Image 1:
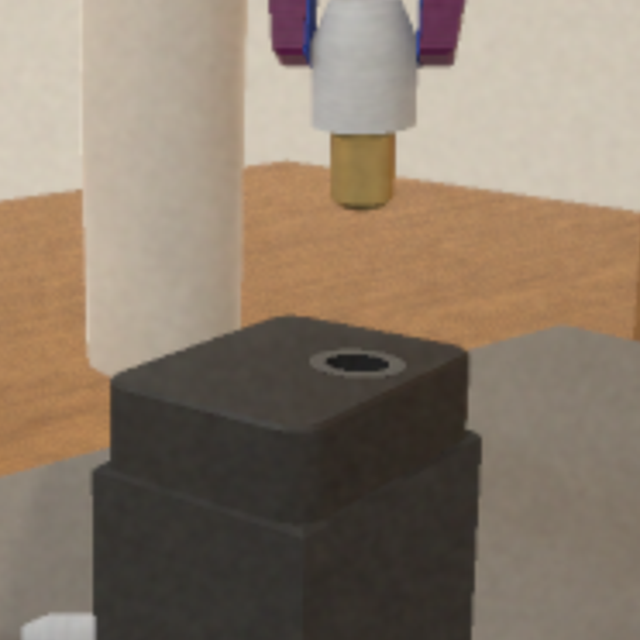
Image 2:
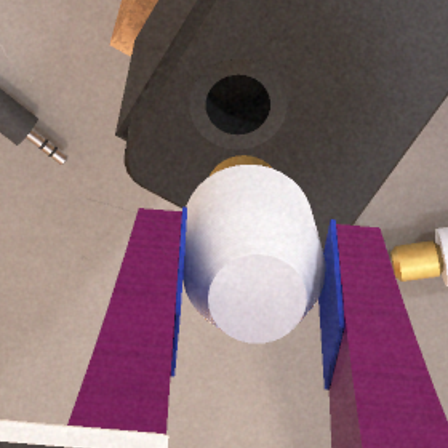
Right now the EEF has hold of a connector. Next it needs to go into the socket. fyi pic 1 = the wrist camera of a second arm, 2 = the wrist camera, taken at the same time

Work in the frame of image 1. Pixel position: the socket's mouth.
(357, 363)

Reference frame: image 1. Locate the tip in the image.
(361, 205)

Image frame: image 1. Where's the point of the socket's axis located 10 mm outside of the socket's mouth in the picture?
(358, 306)

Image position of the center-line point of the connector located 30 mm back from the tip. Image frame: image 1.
(364, 26)

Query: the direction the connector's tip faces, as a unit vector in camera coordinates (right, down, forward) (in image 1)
[0.07, 0.95, 0.30]

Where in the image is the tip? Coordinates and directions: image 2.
(242, 186)

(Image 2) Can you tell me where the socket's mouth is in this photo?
(238, 105)

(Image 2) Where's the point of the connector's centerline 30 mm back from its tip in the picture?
(254, 280)

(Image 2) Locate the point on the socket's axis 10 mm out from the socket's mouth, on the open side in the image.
(239, 128)

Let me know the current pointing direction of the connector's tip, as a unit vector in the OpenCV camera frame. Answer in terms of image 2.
[0.03, -0.28, 0.96]

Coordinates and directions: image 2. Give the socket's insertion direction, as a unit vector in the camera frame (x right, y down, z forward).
[0.05, -0.37, 0.93]

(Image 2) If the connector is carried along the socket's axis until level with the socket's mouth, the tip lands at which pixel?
(238, 113)

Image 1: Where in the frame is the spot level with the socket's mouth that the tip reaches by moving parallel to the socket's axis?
(357, 360)

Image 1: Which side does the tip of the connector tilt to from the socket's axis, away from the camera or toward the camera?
Away

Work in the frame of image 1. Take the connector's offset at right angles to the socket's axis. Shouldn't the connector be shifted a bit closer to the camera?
Yes

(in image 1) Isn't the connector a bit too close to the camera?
No
